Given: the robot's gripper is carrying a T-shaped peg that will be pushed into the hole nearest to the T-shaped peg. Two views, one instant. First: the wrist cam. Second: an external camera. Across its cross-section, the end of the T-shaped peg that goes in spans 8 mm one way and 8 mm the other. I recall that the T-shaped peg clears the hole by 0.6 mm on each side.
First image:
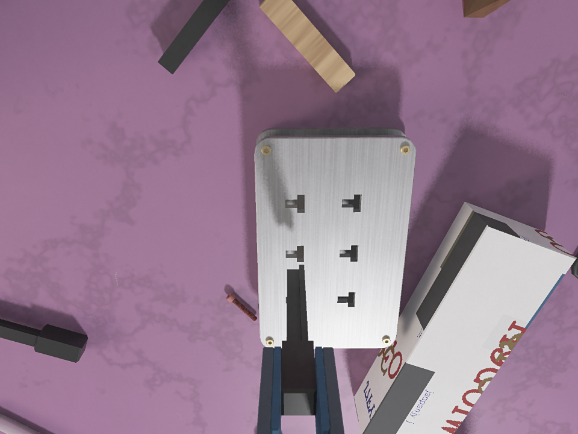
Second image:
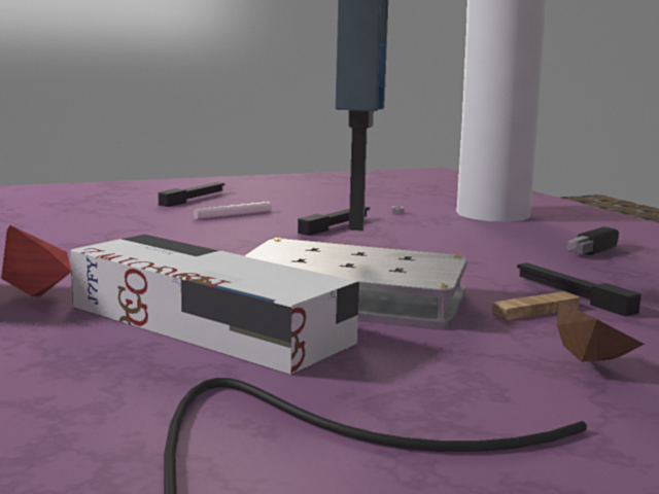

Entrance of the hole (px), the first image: [294, 254]
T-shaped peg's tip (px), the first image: [295, 272]
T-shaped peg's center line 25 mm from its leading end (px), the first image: [296, 302]
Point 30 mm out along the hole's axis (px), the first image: [296, 286]
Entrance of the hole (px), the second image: [360, 253]
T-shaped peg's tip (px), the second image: [357, 229]
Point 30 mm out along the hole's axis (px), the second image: [362, 200]
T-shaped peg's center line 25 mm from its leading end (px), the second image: [358, 184]
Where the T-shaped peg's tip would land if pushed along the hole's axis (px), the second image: [356, 253]
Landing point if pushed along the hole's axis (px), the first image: [294, 257]
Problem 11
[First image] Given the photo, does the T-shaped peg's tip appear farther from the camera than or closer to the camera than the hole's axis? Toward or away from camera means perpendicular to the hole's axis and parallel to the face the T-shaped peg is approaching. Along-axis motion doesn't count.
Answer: Farther
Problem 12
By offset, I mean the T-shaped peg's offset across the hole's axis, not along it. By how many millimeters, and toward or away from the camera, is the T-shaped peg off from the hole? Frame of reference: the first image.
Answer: 2.1 mm away from the camera.
